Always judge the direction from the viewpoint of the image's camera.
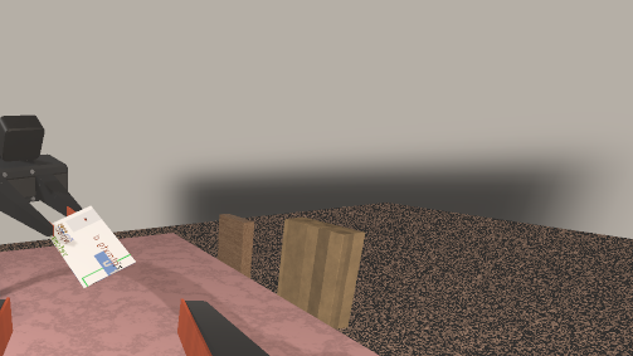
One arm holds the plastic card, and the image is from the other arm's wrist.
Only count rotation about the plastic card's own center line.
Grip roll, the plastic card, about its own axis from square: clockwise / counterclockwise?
Counterclockwise
